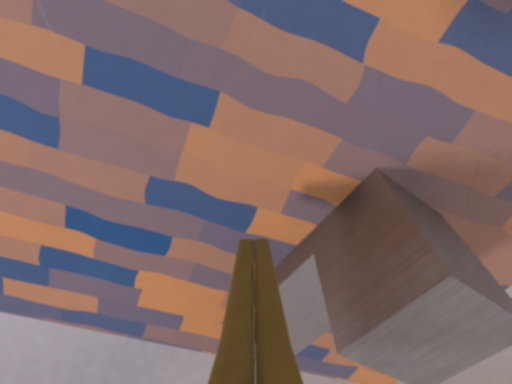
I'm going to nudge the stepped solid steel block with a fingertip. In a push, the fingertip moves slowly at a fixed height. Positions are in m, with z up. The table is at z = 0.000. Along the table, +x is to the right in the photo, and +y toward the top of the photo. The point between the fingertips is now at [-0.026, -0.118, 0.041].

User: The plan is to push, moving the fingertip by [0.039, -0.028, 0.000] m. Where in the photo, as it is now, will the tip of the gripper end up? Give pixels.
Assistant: [343, 293]

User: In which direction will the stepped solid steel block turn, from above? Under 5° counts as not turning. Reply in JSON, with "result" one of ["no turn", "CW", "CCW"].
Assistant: {"result": "no turn"}
